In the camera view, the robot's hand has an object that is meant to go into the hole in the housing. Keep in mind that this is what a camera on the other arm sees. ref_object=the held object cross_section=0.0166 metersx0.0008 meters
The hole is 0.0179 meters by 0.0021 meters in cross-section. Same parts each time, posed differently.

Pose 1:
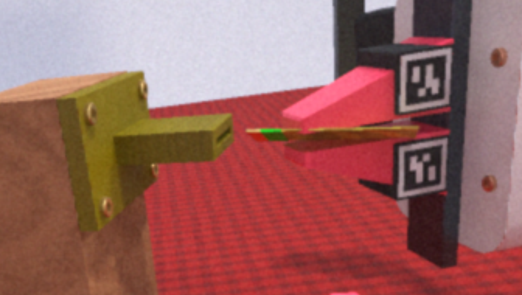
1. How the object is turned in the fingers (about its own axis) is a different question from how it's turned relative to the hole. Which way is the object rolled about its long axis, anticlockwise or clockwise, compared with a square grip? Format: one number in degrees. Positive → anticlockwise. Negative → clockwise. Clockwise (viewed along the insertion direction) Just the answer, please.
-22.3
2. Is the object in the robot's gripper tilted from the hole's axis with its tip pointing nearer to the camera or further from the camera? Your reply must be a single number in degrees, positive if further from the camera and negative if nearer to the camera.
-1.0
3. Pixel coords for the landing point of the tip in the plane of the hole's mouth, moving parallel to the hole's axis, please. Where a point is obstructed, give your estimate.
(224, 137)
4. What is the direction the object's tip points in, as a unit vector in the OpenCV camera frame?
[-0.94, -0.05, 0.32]
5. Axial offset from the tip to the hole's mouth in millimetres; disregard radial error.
8.3 mm

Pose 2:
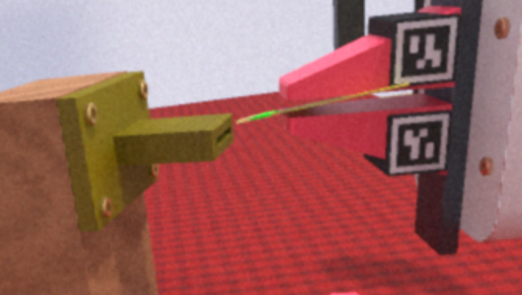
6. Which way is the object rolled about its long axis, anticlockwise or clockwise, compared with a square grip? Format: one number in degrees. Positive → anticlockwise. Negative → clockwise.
-6.3
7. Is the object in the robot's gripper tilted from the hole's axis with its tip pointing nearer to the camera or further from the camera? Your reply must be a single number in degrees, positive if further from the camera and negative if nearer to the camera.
4.9
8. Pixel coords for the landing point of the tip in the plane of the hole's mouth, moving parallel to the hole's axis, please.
(223, 121)
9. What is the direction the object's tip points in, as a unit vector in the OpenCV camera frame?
[-0.89, 0.10, 0.45]
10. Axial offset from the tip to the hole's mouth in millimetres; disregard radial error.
6.5 mm

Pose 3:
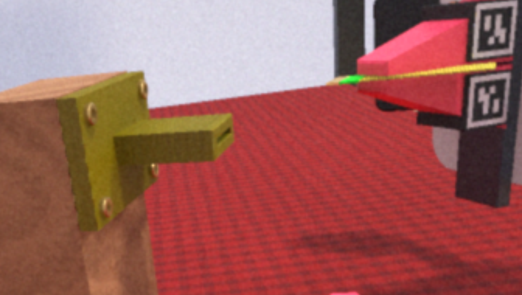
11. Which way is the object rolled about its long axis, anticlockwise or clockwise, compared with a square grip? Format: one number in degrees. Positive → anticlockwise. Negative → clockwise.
0.3
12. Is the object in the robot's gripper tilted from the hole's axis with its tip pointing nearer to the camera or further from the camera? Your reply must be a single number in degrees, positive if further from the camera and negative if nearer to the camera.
7.2
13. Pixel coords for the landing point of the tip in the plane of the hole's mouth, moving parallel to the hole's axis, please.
(240, 89)
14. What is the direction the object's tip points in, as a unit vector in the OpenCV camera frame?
[-0.89, -0.05, 0.46]
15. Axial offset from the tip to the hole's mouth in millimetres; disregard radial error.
29.3 mm

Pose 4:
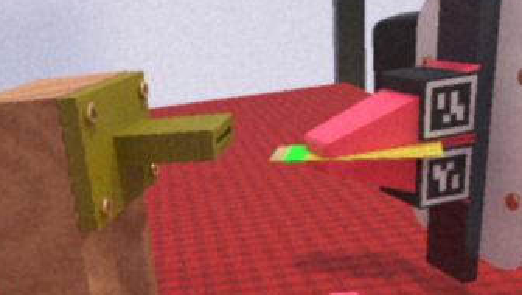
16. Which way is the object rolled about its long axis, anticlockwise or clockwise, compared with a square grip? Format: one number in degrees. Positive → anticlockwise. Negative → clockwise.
0.0
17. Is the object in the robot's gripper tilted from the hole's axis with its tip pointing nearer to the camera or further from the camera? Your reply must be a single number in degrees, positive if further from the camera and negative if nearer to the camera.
0.2
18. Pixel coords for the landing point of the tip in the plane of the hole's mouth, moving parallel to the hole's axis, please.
(226, 157)
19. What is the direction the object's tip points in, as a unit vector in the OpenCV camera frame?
[-0.94, -0.03, 0.35]
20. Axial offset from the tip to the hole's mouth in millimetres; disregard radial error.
14.7 mm

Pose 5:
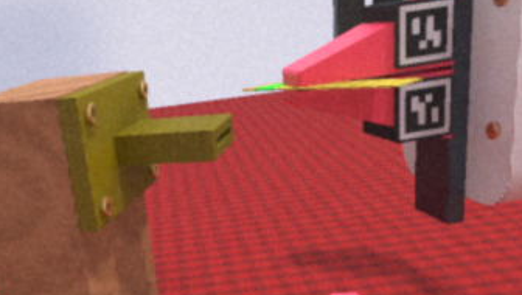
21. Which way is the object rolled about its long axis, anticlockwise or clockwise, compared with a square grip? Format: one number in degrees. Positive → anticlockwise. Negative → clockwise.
-2.7
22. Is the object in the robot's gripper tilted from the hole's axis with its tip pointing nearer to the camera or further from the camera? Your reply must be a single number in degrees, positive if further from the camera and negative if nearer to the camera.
20.5
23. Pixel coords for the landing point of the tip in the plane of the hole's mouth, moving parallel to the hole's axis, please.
(227, 89)
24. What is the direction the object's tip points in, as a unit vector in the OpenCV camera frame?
[-0.76, -0.16, 0.63]
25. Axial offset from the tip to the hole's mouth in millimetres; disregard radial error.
9.3 mm

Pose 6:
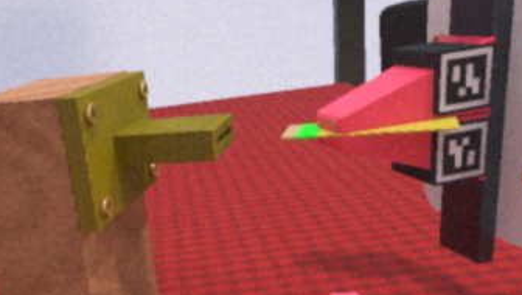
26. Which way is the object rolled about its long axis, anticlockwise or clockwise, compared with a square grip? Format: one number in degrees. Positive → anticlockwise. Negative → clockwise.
0.0
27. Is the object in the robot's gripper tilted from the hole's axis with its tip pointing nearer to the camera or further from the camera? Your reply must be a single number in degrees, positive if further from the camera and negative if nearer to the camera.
0.0
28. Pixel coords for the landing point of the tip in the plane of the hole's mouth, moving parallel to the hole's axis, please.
(224, 136)
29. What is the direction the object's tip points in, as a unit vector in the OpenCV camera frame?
[-0.94, -0.02, 0.35]
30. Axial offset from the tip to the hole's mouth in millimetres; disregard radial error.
18.4 mm

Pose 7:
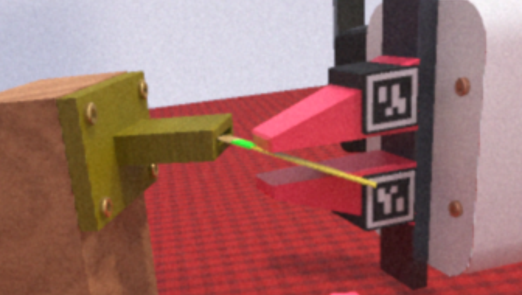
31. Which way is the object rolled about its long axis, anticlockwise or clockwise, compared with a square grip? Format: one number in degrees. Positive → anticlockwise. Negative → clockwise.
-12.7
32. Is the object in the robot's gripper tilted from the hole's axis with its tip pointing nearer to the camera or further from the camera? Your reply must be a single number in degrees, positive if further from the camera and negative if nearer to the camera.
-1.5
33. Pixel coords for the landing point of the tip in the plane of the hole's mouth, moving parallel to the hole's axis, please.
(222, 137)
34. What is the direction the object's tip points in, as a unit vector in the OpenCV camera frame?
[-0.91, -0.34, 0.23]
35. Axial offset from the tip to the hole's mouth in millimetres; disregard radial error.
0.5 mm

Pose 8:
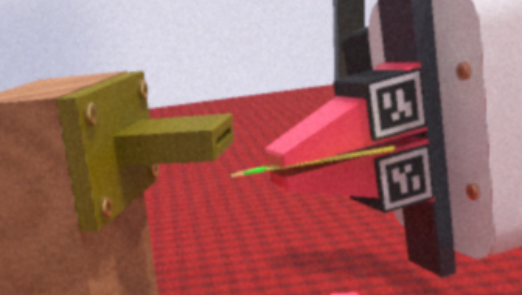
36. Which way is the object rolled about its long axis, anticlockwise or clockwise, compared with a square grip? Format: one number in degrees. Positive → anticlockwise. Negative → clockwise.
-10.7
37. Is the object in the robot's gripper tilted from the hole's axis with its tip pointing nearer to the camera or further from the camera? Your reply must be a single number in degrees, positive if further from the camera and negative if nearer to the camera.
3.1
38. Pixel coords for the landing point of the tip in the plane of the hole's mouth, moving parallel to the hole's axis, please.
(230, 173)
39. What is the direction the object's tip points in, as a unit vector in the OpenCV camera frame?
[-0.91, 0.08, 0.42]
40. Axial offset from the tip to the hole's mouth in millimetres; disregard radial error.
2.7 mm
